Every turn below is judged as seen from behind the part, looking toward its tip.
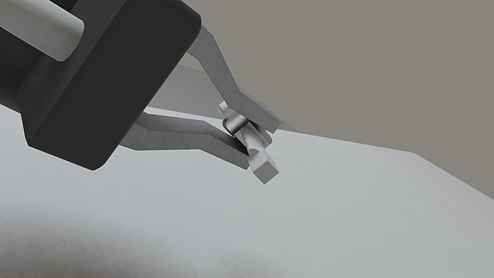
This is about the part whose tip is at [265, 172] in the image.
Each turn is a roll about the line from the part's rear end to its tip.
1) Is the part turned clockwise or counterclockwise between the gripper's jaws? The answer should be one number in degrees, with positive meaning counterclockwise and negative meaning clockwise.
15
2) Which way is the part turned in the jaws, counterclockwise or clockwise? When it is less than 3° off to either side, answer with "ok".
Counterclockwise
